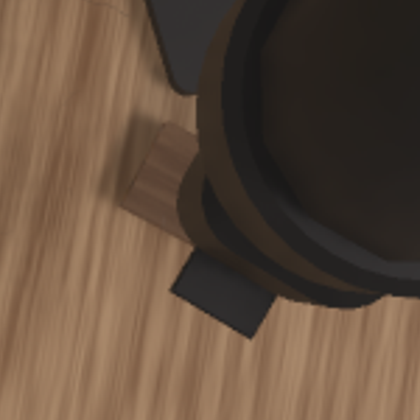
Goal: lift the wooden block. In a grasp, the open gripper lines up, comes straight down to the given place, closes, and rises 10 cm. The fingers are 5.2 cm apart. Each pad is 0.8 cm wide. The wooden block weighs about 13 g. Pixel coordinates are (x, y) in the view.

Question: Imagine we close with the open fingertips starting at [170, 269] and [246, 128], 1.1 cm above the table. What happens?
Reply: It's held firmly, and lifts cleanly.
